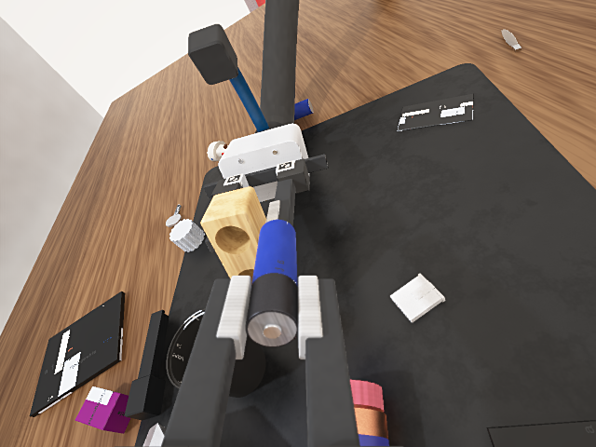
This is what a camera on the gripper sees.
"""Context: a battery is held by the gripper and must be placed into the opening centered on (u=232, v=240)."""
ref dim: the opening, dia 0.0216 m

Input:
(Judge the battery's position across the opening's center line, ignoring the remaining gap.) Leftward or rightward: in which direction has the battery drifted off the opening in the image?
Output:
Rightward
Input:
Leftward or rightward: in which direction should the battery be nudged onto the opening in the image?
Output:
Leftward
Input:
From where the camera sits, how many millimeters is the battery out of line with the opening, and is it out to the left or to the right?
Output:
25 mm, to the right
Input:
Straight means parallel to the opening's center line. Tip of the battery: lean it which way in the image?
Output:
Right
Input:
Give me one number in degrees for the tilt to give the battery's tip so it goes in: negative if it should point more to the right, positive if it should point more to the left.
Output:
-2°
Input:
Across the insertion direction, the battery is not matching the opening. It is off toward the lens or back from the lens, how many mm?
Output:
Toward the lens, 16 mm.
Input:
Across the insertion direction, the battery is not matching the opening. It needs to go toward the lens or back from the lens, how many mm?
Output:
Back from the lens, 16 mm.
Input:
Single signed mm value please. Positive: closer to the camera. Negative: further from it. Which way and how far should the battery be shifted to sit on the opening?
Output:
-16
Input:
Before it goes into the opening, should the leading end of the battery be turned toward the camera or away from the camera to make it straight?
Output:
toward
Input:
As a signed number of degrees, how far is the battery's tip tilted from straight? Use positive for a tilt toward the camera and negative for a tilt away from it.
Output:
-5°
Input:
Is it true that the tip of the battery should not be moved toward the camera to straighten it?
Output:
No
